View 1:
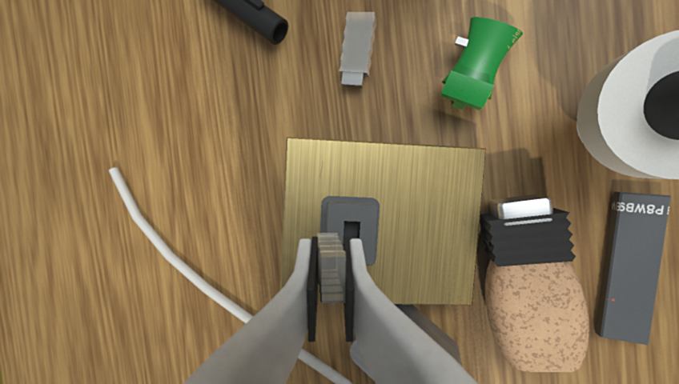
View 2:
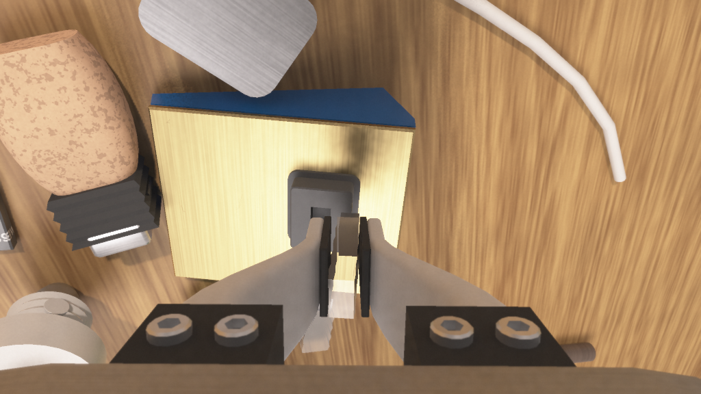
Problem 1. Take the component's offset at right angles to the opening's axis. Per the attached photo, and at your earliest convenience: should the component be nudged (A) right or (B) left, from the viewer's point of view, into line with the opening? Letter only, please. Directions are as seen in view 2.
B

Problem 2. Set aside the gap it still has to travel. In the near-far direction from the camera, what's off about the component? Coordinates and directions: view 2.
It's too near the camera.

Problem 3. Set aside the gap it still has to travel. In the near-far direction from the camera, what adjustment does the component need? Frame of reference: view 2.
Move it farther from the camera.
